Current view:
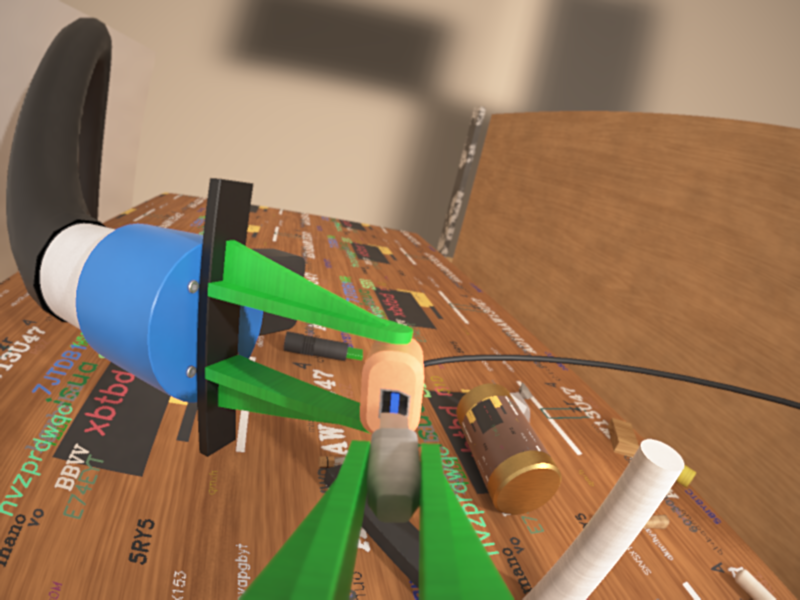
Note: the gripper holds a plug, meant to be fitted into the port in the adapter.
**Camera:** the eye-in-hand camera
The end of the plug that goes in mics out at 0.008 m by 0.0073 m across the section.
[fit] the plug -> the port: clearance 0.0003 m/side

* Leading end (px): (394, 426)
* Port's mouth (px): (394, 404)
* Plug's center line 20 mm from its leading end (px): (394, 465)
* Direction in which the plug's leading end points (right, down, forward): [-0.01, -0.17, 0.99]
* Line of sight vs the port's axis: 24°
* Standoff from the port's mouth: 11.2 mm
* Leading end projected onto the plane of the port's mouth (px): (396, 408)
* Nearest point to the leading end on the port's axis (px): (392, 421)
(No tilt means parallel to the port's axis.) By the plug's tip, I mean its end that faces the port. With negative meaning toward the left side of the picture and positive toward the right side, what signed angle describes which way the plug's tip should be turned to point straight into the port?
+3°
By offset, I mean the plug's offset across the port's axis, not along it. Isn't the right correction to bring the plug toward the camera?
Yes
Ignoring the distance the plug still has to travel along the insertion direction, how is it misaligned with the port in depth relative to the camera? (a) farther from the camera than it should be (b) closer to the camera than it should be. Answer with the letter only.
a
